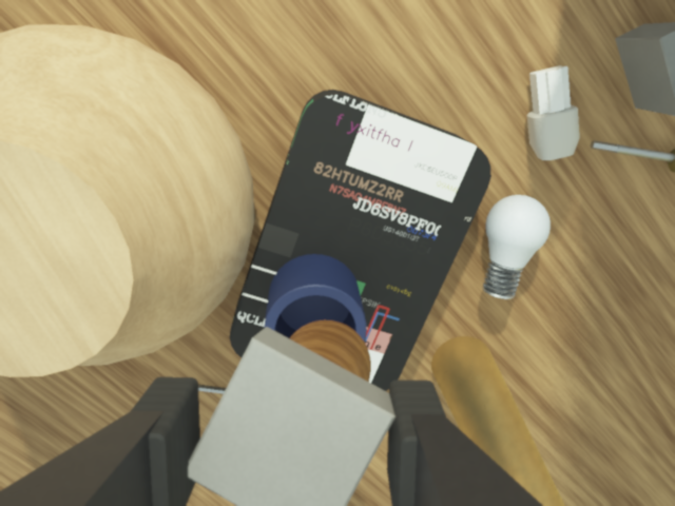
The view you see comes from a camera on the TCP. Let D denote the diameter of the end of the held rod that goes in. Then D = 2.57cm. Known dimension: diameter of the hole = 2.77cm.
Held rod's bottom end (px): (326, 364)
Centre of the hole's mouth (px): (315, 332)
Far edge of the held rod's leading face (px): (326, 409)
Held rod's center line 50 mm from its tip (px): (295, 428)
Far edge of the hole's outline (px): (317, 367)
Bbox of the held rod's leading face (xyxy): [282, 320, 371, 408]
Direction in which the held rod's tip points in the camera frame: [0.10, -0.05, 0.99]
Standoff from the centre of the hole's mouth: 29.7 mm
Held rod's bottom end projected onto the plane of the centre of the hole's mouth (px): (323, 316)
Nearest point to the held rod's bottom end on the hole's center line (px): (317, 382)
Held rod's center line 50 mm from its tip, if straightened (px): (335, 498)
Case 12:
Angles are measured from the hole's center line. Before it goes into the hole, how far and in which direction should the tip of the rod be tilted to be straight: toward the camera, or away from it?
18.3° toward the camera
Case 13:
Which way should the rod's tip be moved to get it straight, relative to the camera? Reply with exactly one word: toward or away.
toward
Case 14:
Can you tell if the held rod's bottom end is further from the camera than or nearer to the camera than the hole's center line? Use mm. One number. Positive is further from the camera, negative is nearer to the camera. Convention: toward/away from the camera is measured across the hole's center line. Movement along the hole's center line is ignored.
-5.7
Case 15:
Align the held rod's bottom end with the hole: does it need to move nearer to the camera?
No
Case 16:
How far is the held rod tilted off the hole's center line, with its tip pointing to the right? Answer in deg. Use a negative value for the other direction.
8.2
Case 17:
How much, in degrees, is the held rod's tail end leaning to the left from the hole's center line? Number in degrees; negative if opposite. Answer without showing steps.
8.2
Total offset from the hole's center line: 6.3 mm
